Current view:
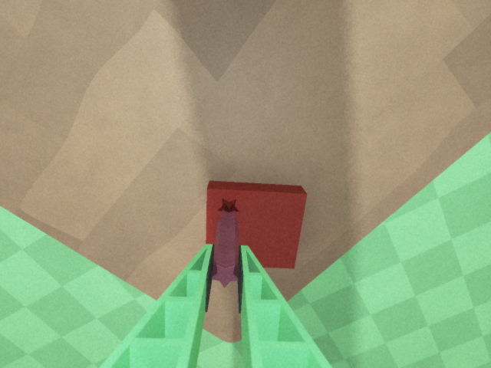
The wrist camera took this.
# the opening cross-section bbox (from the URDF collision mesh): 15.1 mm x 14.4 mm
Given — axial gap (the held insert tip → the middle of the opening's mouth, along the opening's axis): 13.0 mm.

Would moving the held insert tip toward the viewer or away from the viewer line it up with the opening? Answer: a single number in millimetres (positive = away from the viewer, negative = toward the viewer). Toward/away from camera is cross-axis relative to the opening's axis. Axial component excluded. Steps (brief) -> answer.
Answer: Tip at (228, 217), opening at (228, 208)
Gap along the axis ≈ 13.0 mm
Pushed straight in, it lands at (228, 209)
Its miss has a component of 1.4 px away from the viewer
Scale that way ≈ 1.28 px/mm
Offset = 1.4 / 1.28 = 1.1 mm
Answer: -1.1
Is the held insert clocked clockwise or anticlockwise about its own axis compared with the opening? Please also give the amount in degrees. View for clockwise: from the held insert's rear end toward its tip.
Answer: 0 degrees
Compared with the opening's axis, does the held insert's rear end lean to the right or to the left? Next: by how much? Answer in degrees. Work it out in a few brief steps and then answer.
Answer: Tip at (228, 217)
50 mm back along its center line: (225, 266)
If it were straight, that would be at (225, 266)
The difference has a component of 0.0 px to the left
At about 2.11 px/mm, that's 0.0 / 2.11 = 0.0 mm
Its rear end leans asin(0.0 / 50) = 0° that way
Answer: 0 degrees
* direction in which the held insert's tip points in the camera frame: [-0.03, -0.35, 0.94]
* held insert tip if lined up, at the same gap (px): (228, 216)
